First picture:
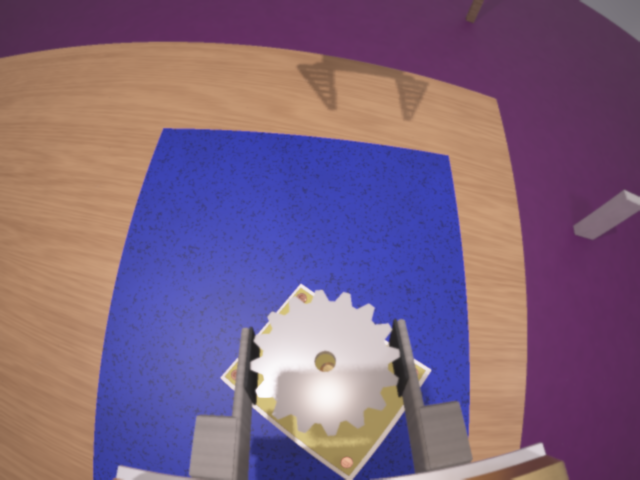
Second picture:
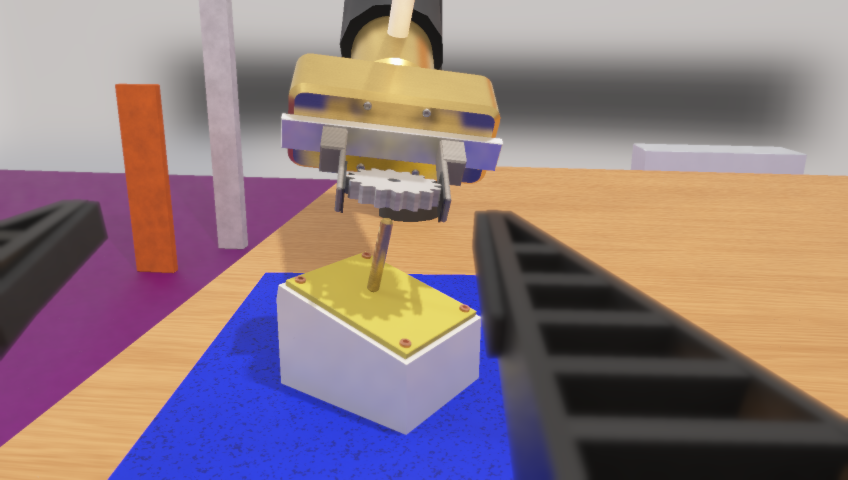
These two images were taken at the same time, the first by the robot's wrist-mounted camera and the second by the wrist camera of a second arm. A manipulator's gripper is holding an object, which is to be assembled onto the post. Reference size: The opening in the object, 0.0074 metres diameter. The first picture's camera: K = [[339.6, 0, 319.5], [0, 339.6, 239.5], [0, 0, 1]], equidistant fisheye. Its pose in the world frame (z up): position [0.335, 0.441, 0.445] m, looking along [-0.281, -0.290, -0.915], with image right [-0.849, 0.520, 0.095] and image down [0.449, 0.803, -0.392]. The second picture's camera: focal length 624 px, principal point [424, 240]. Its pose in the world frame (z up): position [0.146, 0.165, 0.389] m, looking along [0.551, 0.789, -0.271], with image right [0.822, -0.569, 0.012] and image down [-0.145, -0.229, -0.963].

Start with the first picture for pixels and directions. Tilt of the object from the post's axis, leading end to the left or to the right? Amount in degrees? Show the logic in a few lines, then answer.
Leading end at [325, 363]
10 mm back along its center line: [325, 361]
If it were straight, that would be at [322, 358]
The difference has a component of 2.4 px to the right
At about 2.98 px/mm, that's 2.4 / 2.98 = 0.8 mm
Its tail end leans asin(0.8 / 10) = 5° that way, so its leading end points to the left
=> 5° left
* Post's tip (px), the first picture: [328, 370]
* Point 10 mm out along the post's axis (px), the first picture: [326, 365]
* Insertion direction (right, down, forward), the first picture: [0.10, 0.53, 0.85]
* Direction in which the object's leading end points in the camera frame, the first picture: [0.02, 0.44, 0.90]
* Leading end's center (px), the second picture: [392, 197]
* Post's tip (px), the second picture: [387, 219]
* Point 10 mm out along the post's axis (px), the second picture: [391, 202]
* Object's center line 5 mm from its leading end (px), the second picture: [393, 188]
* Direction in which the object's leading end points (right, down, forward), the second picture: [-0.13, 0.94, 0.31]
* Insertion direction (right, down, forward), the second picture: [-0.21, 0.89, 0.40]
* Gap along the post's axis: 13.2 mm
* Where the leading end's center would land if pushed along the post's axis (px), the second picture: [387, 219]
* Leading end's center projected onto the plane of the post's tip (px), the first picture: [328, 369]
